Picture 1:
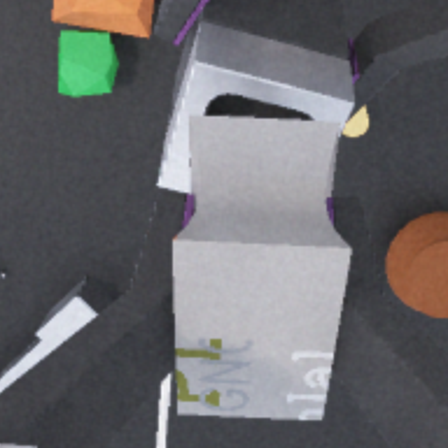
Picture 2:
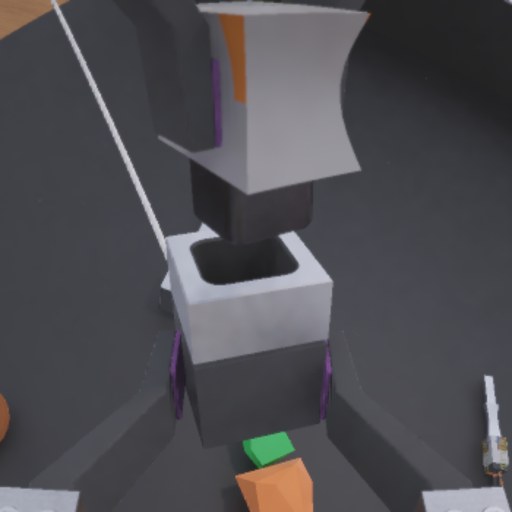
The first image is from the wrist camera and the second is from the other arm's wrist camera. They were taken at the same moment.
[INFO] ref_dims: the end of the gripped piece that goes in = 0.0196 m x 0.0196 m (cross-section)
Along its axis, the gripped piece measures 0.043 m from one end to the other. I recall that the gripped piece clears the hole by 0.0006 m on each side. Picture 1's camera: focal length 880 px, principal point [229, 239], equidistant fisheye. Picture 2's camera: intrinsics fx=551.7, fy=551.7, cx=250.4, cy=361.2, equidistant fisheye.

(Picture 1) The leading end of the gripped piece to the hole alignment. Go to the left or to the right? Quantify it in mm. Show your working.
Tip at [260, 157], hole at [252, 147]
Gap along the axis ≈ 12.5 mm
Pushed straight in, it lands at [261, 118]
Its miss has a component of 8.6 px to the right
Scale that way ≈ 5.19 px/mm
Offset = 8.6 / 5.19 = 1.7 mm
Final answer: left, 1.7 mm

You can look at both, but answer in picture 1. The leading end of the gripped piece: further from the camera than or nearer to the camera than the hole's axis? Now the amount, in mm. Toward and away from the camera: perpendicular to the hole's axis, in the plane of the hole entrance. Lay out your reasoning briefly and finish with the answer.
Picture 1: tip at [260, 157], hole at [252, 147]
Picture 2: tip at [251, 218], hole at [242, 255]
Let g be the gap along the axis, d the offset away from picture 1's camera, and s the offset to the right in picture 1
s ≈ 1.7 mm
In picture 1 it looks 1.9 mm out along the axis: 0.6 g + 0.8 d - 0.01 s = 1.9
In picture 2 it looks 7.6 mm out along the axis: 0.87 g + 0.42 d - 0.24 s = 7.6
Solving: g = 12.6 mm, d = -7.1 mm
Final answer: nearer, 7.1 mm

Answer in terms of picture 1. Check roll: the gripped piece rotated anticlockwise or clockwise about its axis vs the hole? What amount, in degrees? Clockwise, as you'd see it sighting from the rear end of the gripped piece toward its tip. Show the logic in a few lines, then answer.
Across its tip, its midline runs from [209, 155] to [312, 160]
Matched to the hole, that would run from [210, 145] to [309, 170]
So it's rolled about 14° anticlockwise
Final answer: anticlockwise, 14°

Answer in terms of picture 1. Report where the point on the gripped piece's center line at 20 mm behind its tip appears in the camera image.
[258, 233]

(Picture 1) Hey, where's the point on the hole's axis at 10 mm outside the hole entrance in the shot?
[251, 179]

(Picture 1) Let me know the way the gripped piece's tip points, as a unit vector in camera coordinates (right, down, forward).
[0.04, -0.68, 0.73]

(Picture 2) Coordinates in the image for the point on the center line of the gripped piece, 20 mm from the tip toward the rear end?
[249, 125]

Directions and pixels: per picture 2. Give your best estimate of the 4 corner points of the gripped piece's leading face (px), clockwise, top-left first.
[191, 213], [266, 194], [314, 225], [233, 248]

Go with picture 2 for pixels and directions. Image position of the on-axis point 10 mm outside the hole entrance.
[241, 216]

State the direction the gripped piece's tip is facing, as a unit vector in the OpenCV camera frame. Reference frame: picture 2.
[0.02, 0.76, 0.64]

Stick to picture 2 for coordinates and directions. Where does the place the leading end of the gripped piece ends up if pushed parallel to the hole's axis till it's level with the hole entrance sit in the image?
[252, 270]
